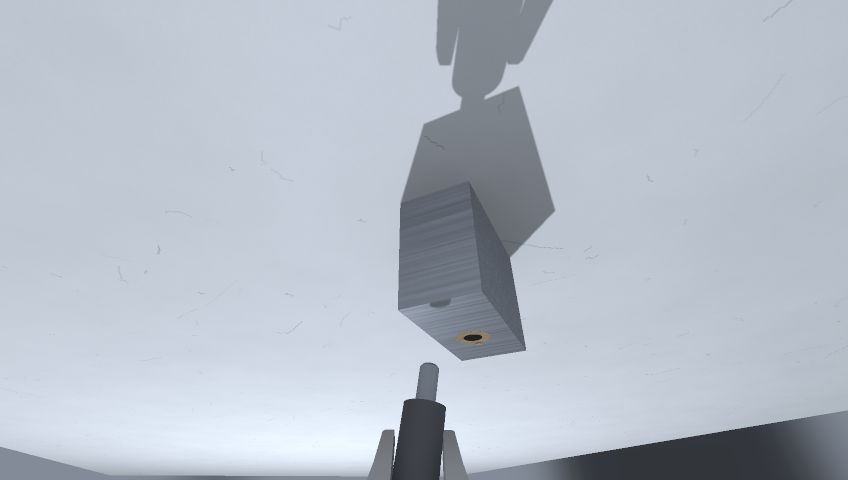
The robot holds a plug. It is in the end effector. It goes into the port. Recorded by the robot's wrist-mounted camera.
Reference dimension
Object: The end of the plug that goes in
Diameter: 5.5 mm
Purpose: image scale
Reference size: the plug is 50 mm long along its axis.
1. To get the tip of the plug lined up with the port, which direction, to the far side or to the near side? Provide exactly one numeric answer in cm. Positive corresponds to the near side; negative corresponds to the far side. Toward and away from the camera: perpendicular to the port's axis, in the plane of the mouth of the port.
-1.58
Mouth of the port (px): (472, 337)
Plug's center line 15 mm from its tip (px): (422, 421)
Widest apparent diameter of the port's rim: 19 px
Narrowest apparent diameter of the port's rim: 7 px
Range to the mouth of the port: 13.3 cm
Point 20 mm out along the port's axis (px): (478, 400)
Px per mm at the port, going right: 3.0
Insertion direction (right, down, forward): [-0.02, -0.82, 0.58]
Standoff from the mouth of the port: 1.34 cm
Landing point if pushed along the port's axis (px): (428, 320)
